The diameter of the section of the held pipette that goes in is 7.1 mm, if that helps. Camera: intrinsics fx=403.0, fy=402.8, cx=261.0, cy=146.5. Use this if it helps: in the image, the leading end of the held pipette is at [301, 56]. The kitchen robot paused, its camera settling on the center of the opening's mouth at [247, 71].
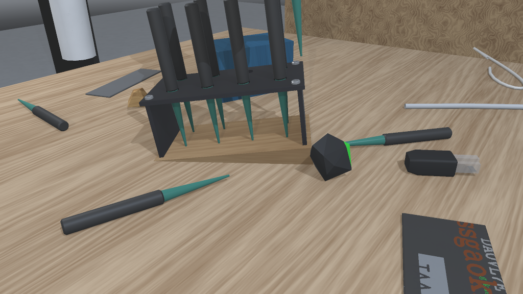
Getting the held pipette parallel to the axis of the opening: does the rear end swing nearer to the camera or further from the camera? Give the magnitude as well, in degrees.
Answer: further, 2 degrees
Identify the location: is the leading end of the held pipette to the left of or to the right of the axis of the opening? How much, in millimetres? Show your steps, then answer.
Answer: Leading end at [301, 56], opening at [247, 71]
Gap along the axis ≈ 5.5 mm
Pushed straight in, it lands at [301, 63]
Its miss has a component of 55.2 px to the right
Scale that way ≈ 1.36 px/mm
Offset = 55.2 / 1.36 = 40.6 mm
=> right, 40.6 mm
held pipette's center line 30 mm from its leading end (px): [297, 14]
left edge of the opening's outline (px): [241, 72]
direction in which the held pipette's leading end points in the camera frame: [0.13, 0.87, 0.48]
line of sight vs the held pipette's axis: 74 degrees
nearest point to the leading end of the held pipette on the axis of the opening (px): [246, 64]
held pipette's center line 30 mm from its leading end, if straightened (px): [297, 13]
